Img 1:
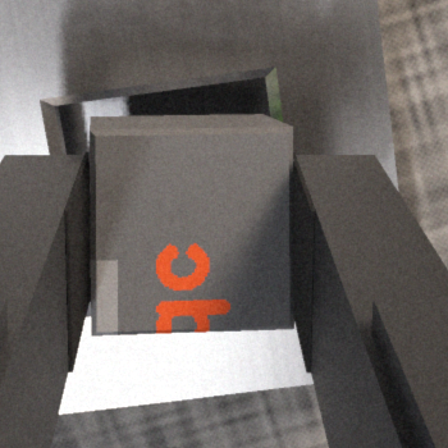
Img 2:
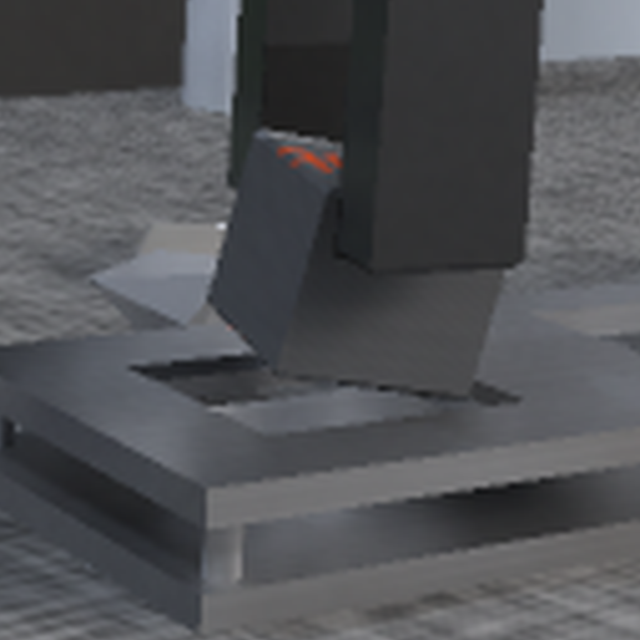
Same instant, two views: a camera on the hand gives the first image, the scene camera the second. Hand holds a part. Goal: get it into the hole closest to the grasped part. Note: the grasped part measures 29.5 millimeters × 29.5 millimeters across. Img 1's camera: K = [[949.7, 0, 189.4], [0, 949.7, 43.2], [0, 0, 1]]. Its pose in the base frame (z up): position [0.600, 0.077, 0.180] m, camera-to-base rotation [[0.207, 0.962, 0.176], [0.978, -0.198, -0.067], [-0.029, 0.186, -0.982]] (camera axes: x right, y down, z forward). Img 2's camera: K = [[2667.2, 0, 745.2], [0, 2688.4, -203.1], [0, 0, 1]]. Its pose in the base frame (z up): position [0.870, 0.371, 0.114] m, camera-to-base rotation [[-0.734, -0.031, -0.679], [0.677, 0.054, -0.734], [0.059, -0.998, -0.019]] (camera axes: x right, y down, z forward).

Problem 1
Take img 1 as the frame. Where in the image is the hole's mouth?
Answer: (174, 196)

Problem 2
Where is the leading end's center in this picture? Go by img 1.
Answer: (177, 201)

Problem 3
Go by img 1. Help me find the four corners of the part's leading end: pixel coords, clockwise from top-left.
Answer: (95, 121), (257, 118), (258, 279), (96, 285)

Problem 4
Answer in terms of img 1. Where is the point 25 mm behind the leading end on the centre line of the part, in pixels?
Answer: (192, 229)

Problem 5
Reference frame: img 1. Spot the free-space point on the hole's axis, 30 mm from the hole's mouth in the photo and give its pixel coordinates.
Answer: (165, 267)

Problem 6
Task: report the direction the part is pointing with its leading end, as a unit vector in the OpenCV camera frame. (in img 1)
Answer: [-0.10, 0.00, 1.00]

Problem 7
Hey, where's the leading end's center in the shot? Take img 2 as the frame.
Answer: (334, 353)

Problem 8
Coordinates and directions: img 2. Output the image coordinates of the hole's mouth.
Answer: (325, 384)

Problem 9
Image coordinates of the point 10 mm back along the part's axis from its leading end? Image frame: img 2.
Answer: (353, 285)

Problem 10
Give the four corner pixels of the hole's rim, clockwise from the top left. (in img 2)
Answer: (145, 368), (370, 343), (507, 399), (273, 430)

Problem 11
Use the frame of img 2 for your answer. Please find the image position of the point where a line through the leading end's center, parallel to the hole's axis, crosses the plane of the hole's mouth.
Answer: (332, 384)

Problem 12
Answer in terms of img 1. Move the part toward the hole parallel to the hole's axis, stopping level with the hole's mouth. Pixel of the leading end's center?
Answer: (178, 192)

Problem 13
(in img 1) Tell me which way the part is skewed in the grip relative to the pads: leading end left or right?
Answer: Left

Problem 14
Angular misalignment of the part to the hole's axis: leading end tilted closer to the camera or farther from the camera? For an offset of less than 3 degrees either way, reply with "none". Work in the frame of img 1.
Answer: Farther

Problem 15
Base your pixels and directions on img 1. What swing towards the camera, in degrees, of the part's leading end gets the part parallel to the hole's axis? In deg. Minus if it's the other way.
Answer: 12

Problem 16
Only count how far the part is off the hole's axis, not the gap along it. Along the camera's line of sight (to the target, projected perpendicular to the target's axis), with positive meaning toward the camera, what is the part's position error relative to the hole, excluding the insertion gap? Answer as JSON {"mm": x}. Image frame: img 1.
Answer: {"mm": 1}

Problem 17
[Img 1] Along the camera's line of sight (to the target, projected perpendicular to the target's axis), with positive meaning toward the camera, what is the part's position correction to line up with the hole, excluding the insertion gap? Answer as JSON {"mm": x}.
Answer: {"mm": -1}

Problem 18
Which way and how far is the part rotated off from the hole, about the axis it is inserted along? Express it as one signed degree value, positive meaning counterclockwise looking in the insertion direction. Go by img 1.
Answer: -8°

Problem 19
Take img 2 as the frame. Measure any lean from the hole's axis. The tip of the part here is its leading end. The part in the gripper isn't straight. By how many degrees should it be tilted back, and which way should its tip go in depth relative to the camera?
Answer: 3°, tip toward the camera

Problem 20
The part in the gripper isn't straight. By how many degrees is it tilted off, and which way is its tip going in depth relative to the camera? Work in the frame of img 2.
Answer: 3°, tip away from the camera
